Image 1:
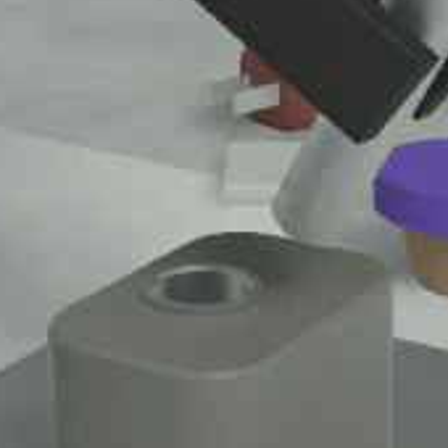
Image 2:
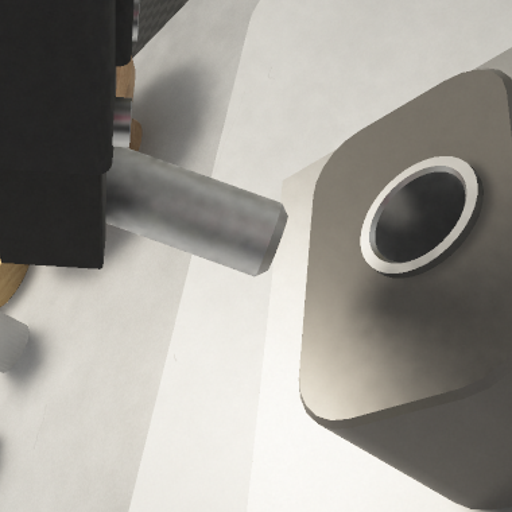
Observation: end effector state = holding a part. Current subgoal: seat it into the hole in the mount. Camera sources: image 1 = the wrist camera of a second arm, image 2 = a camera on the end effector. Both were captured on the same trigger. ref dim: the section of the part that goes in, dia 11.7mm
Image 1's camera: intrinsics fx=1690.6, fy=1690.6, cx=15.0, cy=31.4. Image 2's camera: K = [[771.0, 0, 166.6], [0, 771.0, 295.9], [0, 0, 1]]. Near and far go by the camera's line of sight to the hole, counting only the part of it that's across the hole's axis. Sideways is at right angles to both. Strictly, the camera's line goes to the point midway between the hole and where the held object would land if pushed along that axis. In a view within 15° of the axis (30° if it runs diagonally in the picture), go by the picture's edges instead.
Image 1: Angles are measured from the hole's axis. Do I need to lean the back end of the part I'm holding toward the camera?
No.
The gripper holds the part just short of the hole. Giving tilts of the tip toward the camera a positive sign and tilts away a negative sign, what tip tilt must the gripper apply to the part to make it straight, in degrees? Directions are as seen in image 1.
+26.1°
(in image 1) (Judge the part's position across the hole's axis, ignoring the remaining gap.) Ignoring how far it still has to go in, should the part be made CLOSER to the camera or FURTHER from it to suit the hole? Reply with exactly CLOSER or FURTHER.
FURTHER
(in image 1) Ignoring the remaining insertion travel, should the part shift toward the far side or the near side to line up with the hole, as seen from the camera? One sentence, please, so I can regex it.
It should shift toward the far side.
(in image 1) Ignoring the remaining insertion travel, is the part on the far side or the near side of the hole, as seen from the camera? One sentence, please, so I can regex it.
It is on the near side.
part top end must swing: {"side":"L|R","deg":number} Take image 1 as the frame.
{"side":"L","deg":21.2}
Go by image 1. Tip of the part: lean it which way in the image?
Right
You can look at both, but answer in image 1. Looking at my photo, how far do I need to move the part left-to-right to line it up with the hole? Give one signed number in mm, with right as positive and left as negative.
-16.1 mm
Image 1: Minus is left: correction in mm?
-16.1 mm
